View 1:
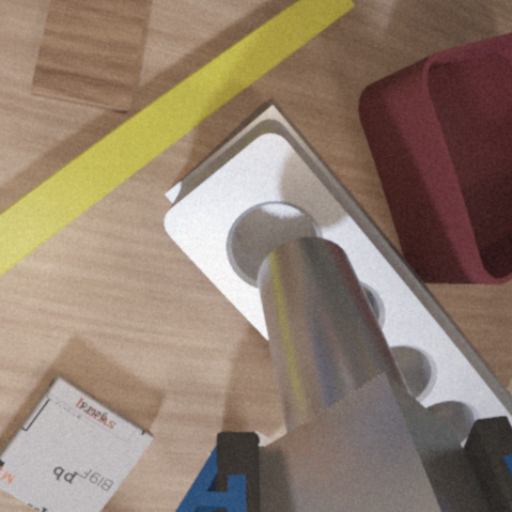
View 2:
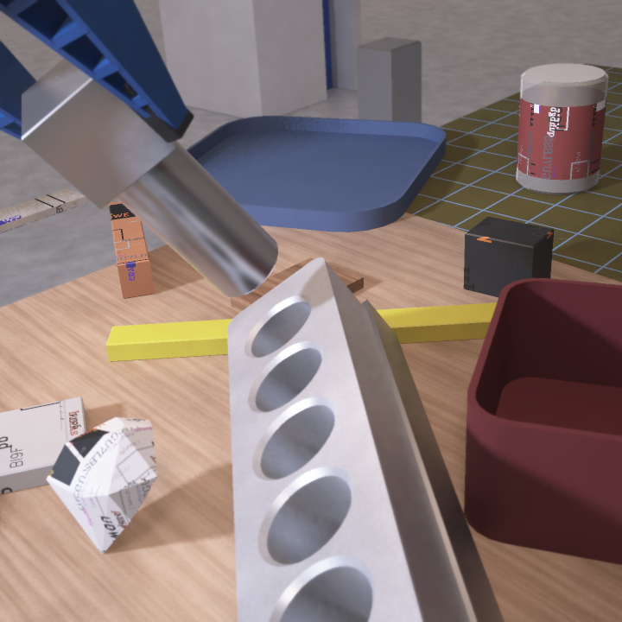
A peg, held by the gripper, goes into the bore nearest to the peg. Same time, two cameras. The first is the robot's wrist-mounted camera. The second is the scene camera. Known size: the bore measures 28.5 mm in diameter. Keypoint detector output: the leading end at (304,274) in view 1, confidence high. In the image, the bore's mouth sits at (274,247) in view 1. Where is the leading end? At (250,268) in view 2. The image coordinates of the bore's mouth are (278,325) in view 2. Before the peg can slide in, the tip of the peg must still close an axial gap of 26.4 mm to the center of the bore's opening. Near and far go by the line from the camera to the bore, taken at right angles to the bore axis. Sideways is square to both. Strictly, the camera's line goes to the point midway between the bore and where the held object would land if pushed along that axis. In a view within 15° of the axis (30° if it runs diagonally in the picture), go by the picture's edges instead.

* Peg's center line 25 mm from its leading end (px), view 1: (322,332)
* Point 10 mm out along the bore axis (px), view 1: (275,259)
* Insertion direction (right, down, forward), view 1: [0.08, -0.17, 0.98]
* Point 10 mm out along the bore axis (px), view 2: (261,307)
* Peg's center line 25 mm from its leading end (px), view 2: (205,225)
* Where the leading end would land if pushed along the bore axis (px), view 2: (294,318)
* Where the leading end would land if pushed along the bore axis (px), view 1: (299,240)
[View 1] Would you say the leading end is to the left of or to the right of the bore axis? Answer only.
Right
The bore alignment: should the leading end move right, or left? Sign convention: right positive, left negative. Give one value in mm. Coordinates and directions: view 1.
-8
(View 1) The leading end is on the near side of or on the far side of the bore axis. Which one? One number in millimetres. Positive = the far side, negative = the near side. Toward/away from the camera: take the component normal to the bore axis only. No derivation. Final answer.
-2
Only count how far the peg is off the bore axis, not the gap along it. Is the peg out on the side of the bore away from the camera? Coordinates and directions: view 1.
No
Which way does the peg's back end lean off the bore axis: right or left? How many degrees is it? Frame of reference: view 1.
7° right
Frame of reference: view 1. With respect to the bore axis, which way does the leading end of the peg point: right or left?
Left
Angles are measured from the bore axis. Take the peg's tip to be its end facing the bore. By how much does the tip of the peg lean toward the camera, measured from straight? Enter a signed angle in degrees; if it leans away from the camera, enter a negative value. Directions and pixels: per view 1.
11°
